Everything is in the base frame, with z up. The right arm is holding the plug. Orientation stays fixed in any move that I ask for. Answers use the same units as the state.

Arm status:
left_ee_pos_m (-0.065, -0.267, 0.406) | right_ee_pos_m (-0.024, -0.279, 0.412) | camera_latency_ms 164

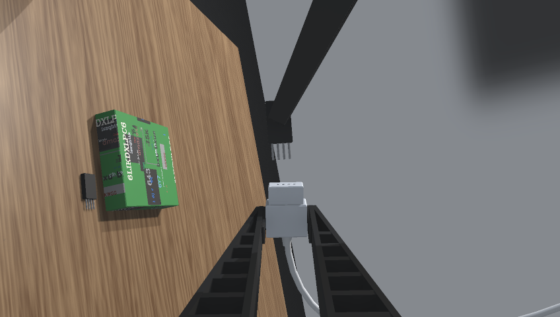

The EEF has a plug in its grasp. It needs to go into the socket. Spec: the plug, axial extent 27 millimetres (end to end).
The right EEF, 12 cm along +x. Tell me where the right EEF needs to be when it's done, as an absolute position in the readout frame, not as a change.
(0.096, -0.279, 0.412)
